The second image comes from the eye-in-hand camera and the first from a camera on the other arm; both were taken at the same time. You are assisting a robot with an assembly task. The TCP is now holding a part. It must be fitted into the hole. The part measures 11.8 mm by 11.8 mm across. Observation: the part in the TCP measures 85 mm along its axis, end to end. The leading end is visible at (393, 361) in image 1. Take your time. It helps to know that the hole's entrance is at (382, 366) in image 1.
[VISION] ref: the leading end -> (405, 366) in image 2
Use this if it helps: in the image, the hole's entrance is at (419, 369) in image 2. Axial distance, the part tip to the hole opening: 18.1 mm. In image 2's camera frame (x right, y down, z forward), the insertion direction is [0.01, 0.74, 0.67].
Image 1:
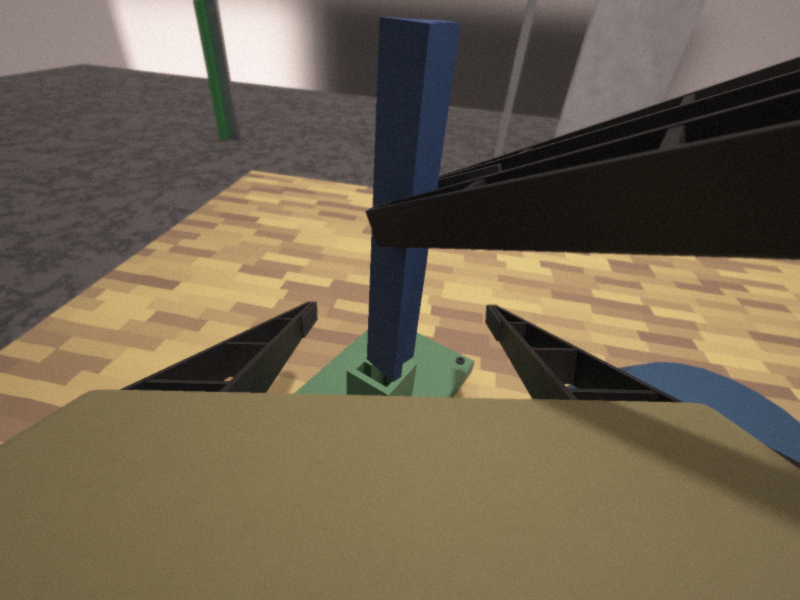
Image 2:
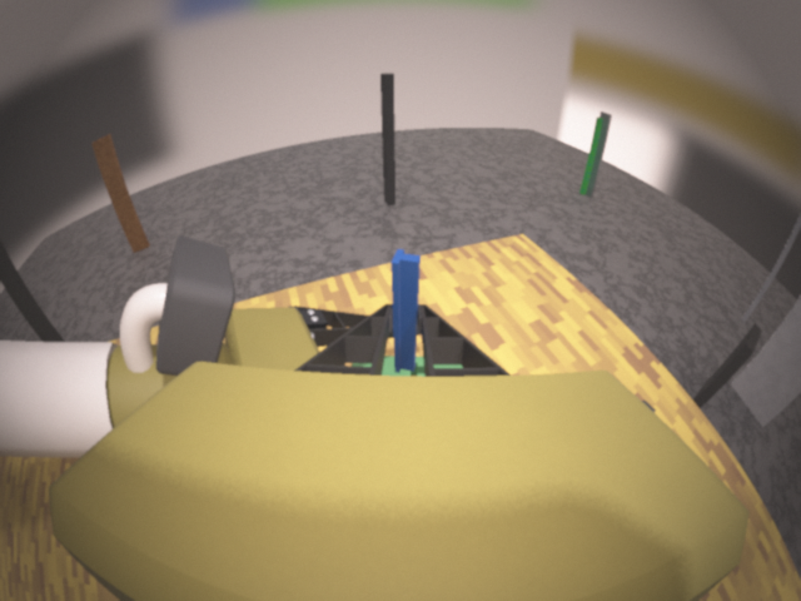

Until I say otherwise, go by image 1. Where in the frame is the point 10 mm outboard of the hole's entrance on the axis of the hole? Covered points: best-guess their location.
(383, 347)
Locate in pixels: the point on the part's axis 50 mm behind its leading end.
(409, 208)
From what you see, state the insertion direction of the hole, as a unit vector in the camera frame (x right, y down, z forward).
[-0.07, 0.79, 0.61]
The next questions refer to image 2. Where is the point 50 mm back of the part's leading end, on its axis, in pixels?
(406, 311)
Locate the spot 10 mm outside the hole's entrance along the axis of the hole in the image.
(420, 361)
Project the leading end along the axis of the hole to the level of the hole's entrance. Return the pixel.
(405, 381)
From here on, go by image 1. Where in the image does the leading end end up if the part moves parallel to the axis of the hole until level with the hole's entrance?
(390, 398)
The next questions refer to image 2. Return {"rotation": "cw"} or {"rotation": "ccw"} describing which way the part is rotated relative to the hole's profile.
{"rotation": "cw"}
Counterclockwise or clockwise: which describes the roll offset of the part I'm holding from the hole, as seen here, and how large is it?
Clockwise, 12°.
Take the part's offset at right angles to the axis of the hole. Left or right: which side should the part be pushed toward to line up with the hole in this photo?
right
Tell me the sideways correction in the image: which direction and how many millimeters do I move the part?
Right, 10 mm
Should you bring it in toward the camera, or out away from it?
Out away from it
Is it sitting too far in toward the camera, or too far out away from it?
Too far in toward the camera
